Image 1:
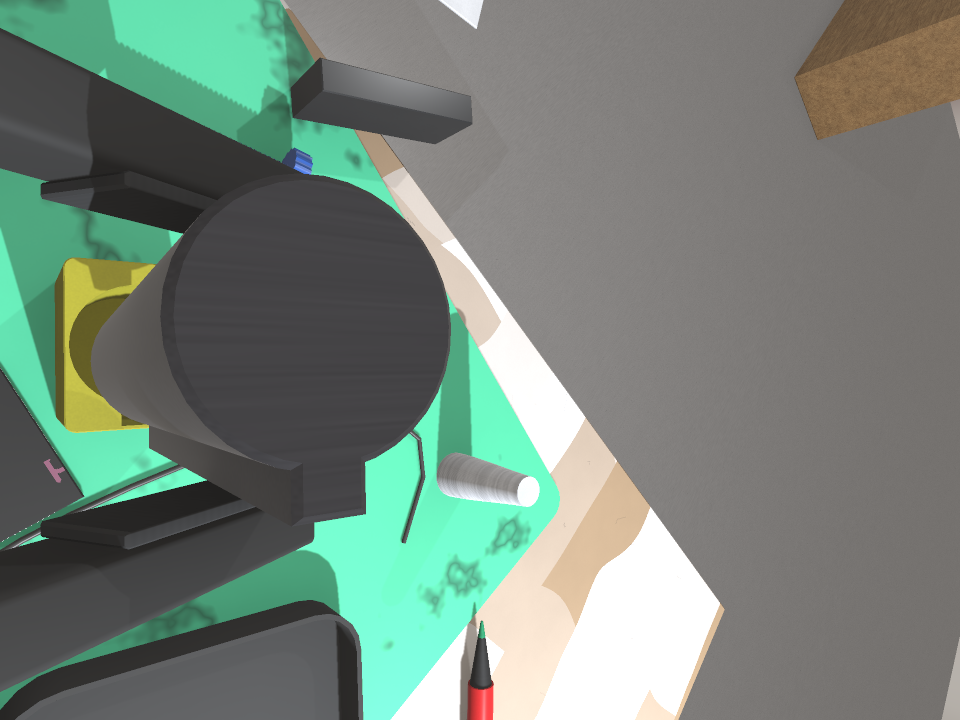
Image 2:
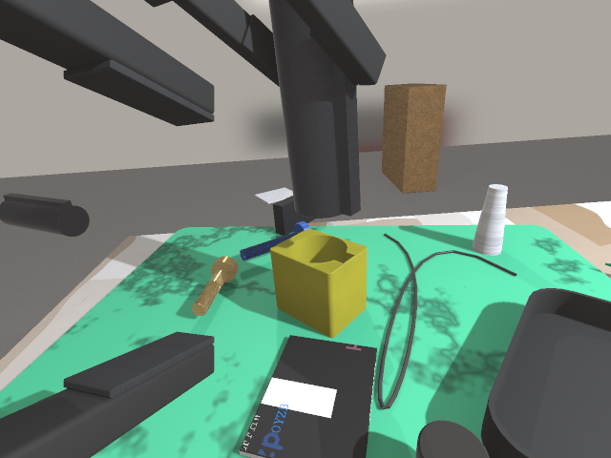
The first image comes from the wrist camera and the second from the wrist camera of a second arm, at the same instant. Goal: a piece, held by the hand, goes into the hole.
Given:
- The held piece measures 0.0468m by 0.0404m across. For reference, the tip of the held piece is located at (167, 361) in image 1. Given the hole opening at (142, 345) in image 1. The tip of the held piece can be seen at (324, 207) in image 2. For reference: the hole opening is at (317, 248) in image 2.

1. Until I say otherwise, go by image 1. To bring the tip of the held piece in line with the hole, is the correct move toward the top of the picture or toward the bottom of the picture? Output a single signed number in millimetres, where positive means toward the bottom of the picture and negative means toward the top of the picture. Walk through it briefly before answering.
Tip at (167, 361), hole at (142, 345)
Gap along the axis ≈ 33.1 mm
Pushed straight in, it lands at (148, 362)
Its miss has a component of 17.0 px toward the bottom of the picture
Scale that way ≈ 2.8 px/mm
Offset = 17.0 / 2.8 = 6.1 mm
=> -6.1
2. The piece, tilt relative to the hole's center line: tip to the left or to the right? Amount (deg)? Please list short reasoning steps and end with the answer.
Tip at (167, 361)
50 mm back along its center line: (200, 353)
If it were straight, that would be at (207, 358)
The difference has a component of 7.1 px to the left
At about 4.34 px/mm, that's 7.1 / 4.34 = 1.6 mm
Its tail end leans asin(1.6 / 50) = 2° that way, so its tip points to the right
=> Right, 2°
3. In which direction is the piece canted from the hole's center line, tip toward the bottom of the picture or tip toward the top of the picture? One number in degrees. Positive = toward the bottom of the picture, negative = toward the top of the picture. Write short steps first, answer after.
Tip at (167, 361)
50 mm back along its center line: (200, 353)
If it were straight, that would be at (207, 358)
The difference has a component of 5.1 px toward the top of the picture
At about 4.04 px/mm, that's 5.1 / 4.04 = 1.3 mm
Its tail end leans asin(1.3 / 50) = 1° that way, so its tip points toward the bottom of the picture
=> 1
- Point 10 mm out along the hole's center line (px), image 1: (147, 344)
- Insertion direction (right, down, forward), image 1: [-0.61, 0.02, 0.79]
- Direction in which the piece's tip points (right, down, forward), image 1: [-0.59, 0.04, 0.81]
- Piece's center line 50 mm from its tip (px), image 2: (317, 133)
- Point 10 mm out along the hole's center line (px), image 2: (317, 235)
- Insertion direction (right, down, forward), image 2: [0.06, 0.91, 0.42]
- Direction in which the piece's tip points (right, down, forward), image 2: [0.10, 0.90, 0.42]
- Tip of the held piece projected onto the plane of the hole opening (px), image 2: (325, 249)
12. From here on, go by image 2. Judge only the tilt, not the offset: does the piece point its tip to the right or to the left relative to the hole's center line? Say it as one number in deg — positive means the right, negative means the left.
2
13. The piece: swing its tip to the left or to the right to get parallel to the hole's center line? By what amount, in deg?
Left, 2°
